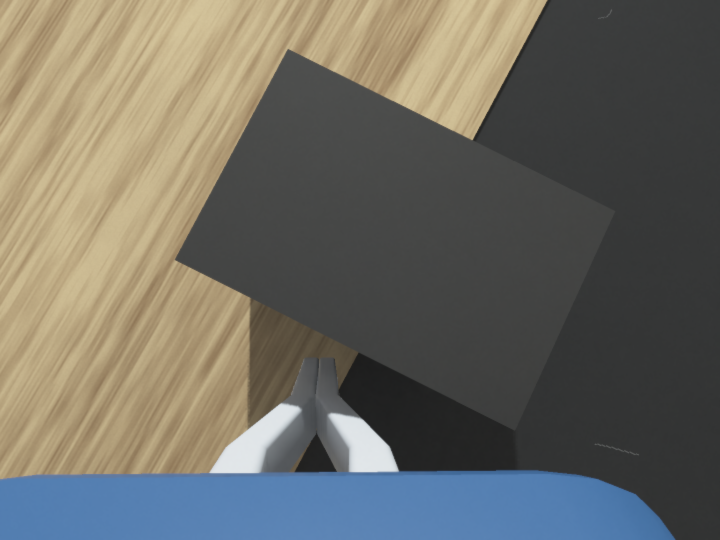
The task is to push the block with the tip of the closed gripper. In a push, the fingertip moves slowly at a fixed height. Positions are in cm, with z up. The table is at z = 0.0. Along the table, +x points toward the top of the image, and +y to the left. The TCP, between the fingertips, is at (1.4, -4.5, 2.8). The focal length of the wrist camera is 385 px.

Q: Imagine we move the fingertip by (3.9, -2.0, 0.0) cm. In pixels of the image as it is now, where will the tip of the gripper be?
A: (381, 257)

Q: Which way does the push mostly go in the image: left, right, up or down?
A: up

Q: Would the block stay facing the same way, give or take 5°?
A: Yes

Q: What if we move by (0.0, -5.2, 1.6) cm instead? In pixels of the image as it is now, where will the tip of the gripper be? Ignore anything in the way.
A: (496, 389)

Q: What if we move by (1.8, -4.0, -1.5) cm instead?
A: (431, 318)
